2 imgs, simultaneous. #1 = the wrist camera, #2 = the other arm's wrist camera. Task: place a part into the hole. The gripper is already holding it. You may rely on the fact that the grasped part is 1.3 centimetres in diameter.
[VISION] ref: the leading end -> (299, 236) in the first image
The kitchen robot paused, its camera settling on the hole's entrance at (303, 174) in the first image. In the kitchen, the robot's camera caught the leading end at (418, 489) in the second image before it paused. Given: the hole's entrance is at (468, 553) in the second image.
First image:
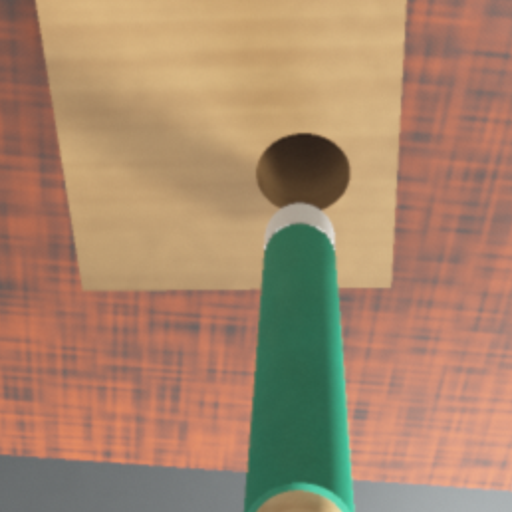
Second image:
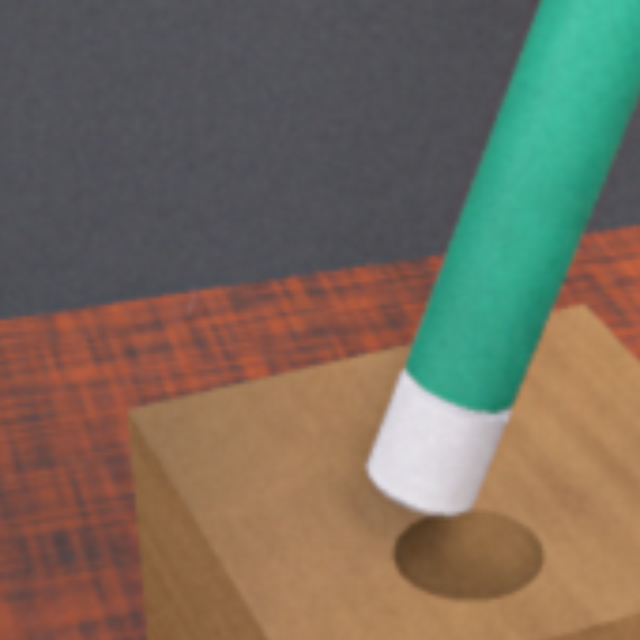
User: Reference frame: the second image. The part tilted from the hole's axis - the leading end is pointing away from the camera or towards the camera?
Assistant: towards
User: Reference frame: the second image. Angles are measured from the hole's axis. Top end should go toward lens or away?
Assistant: toward
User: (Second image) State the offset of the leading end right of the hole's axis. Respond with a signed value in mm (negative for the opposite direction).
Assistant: -6
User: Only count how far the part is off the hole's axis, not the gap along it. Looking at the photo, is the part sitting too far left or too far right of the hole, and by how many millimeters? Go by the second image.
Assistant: Too far left, 6 mm
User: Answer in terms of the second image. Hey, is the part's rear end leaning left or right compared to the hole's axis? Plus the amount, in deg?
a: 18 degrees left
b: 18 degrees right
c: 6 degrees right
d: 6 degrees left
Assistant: b
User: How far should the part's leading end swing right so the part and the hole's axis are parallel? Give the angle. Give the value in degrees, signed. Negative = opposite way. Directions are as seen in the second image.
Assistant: 18
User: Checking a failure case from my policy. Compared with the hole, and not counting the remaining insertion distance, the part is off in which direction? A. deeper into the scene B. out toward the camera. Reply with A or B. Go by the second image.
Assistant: B
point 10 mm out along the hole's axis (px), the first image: (303, 206)
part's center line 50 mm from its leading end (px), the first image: (299, 328)
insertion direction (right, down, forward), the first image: [0.00, -0.76, 0.65]
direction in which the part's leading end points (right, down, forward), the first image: [0.01, -0.49, 0.87]
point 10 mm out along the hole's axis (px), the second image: (470, 485)
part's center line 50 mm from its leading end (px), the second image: (576, 83)
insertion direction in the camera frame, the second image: [-0.01, 0.78, 0.63]
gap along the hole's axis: 11 mm
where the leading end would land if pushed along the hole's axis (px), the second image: (417, 563)
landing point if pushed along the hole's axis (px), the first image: (299, 202)
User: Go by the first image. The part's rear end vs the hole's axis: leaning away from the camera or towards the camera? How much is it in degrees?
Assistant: towards, 21 degrees
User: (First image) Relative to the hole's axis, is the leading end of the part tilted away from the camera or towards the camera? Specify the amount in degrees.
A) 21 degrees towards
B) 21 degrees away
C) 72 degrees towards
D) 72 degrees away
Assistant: B
